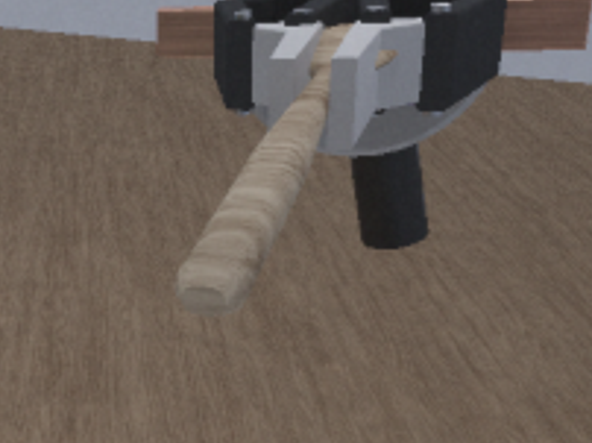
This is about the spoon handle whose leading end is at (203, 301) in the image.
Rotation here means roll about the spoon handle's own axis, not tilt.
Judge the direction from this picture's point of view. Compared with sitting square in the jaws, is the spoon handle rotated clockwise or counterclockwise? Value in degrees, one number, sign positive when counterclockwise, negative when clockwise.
0
